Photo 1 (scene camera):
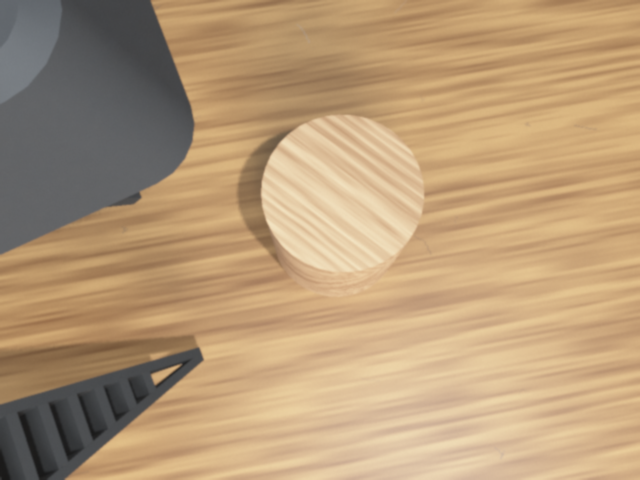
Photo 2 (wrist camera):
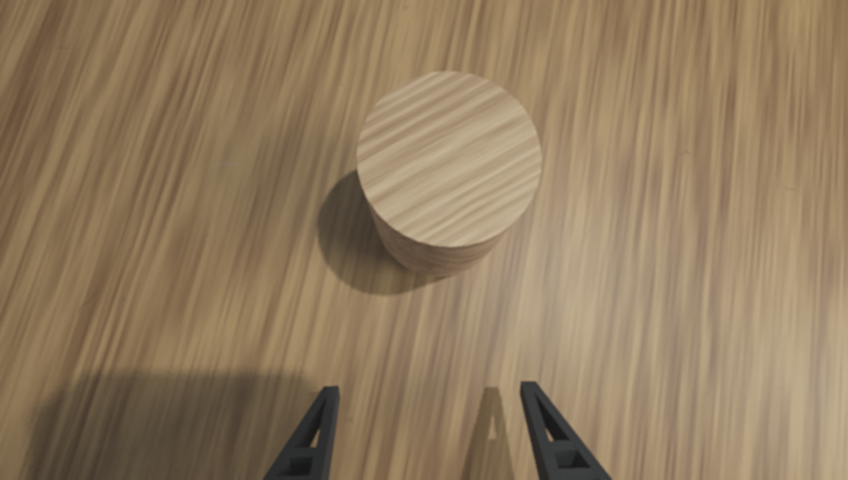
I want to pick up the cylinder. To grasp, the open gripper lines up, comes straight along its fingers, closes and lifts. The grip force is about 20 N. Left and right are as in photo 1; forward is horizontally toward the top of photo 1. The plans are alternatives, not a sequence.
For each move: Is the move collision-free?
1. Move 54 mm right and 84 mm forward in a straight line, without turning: No.
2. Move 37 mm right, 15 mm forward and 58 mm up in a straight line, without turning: Yes.
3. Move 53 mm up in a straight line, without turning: Yes.
